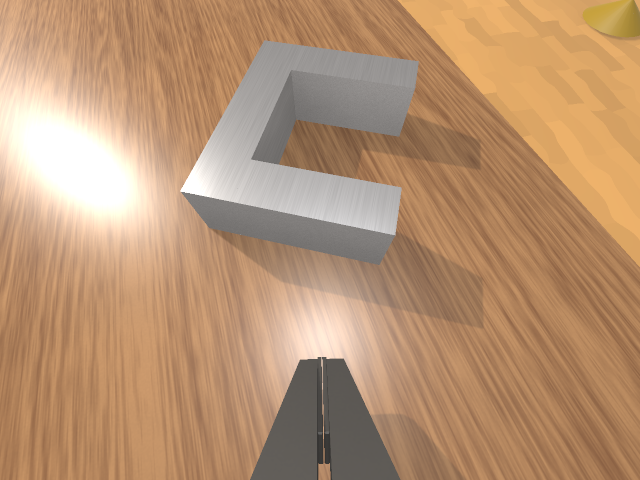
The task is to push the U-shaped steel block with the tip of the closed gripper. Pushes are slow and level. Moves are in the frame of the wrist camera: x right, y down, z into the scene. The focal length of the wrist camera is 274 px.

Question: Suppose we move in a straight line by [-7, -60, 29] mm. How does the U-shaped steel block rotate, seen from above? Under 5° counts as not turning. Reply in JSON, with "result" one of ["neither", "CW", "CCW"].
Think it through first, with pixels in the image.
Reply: The push goes from [322, 369] to [304, 192].
In the image, it goes mostly up.
The center of mass is at [300, 139].
The push's line passes through the center of mass.
Pushing up, through the center of mass, slides it with almost no turn.
Answer: {"result": "neither"}

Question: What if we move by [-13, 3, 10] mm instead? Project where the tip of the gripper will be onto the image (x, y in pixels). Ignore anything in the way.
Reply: [284, 364]

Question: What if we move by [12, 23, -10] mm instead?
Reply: [366, 470]
